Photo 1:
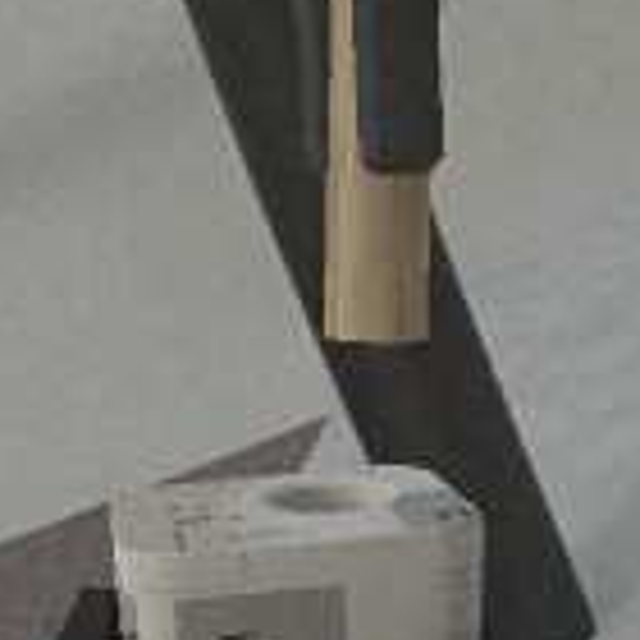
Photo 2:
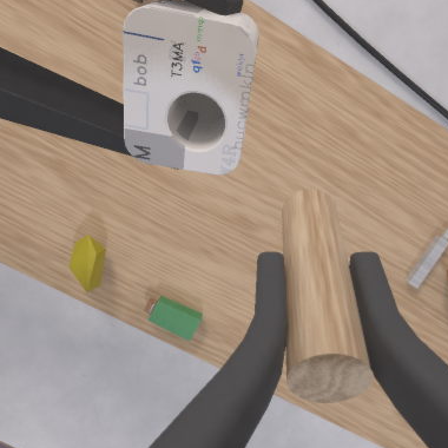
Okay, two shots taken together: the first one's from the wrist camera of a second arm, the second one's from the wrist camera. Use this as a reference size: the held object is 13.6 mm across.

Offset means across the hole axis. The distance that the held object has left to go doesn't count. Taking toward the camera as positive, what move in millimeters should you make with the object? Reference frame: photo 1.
33.1 mm

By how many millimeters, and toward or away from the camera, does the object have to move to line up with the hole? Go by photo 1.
33.1 mm toward the camera.

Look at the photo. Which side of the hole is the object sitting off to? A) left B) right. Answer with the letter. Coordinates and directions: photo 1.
B

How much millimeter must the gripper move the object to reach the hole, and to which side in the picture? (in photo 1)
6.4 mm to the left

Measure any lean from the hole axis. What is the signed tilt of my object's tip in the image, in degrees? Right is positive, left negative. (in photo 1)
-4°

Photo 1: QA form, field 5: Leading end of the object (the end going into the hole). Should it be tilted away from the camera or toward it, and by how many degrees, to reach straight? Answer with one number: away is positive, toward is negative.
2°

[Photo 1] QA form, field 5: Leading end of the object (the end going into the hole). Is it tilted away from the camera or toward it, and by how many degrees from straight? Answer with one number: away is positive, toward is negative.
-2°

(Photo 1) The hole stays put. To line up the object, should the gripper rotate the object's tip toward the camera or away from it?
Rotate the tip 2° away from the camera.
